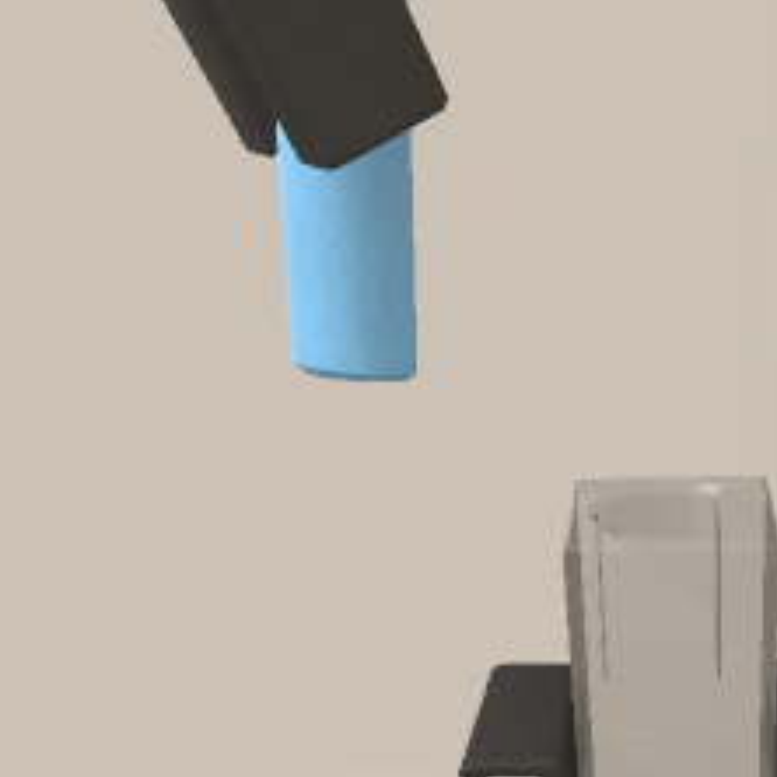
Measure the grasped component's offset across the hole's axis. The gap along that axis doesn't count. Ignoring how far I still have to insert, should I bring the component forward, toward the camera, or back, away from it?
I should bring it forward.

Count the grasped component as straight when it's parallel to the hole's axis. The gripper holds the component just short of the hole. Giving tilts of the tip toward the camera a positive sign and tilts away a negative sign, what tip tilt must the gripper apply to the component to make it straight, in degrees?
-5°

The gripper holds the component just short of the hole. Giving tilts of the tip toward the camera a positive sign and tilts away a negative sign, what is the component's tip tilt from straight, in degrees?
+5°

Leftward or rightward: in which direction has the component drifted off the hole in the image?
Leftward

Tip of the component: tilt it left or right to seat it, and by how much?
Right by 6°
